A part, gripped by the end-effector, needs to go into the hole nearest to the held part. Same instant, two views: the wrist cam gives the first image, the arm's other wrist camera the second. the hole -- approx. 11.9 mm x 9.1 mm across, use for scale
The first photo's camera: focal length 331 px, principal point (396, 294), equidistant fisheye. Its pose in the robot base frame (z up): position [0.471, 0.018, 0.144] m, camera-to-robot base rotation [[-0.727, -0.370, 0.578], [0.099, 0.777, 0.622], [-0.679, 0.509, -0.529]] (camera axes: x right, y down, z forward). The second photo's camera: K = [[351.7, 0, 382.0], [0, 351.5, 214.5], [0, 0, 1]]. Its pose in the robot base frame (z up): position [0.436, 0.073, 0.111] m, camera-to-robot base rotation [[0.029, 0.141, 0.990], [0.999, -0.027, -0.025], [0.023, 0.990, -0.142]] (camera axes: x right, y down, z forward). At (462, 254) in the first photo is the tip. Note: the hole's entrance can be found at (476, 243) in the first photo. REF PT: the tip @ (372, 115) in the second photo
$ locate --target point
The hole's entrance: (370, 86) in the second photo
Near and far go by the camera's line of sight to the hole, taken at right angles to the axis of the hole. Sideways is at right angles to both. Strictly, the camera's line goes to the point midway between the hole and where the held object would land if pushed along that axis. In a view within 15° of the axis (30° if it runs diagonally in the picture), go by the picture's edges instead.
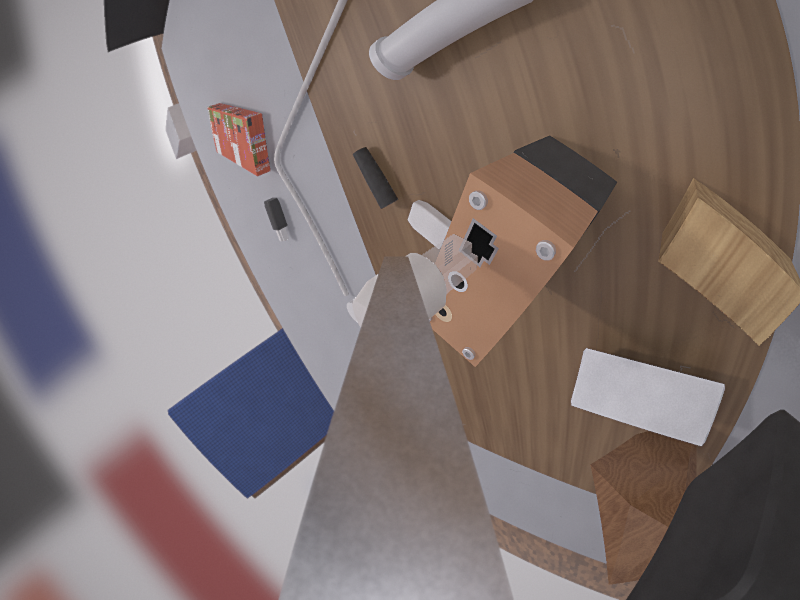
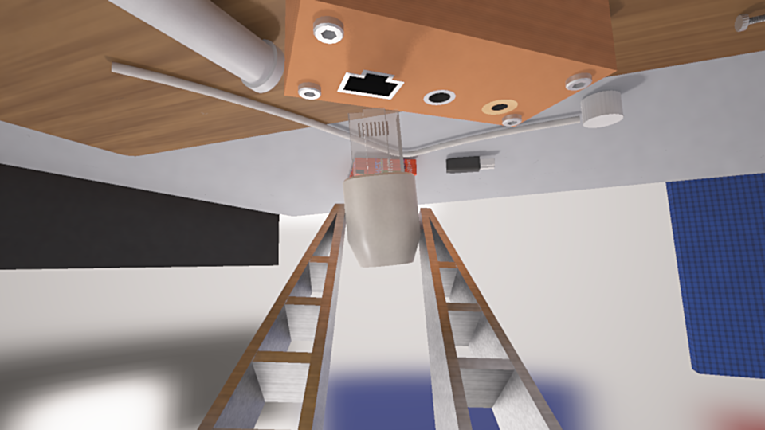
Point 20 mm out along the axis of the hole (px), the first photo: (436, 275)
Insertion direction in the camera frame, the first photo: [0.68, -0.51, 0.53]
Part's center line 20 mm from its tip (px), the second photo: (380, 199)
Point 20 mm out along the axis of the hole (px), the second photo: (371, 167)
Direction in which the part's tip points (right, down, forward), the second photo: [-0.09, -0.99, 0.05]
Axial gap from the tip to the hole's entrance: 7 mm
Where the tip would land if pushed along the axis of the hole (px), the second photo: (372, 87)
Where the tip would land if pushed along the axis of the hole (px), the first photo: (475, 244)
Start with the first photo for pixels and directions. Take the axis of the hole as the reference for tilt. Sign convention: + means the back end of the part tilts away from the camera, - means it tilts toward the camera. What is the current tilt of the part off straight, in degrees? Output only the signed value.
+6
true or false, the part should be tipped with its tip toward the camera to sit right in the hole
false
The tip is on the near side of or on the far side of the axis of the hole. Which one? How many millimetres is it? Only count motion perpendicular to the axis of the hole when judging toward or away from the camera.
1 mm to the far side
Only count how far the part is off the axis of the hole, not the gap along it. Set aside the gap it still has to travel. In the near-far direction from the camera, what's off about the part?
It's too far from the camera.
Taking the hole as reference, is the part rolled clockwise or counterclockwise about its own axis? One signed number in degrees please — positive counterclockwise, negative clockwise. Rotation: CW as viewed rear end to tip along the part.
17
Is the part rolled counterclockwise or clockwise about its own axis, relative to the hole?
Counterclockwise
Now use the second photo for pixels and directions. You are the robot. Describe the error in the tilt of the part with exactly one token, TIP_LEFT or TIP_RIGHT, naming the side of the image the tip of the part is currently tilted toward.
TIP_LEFT
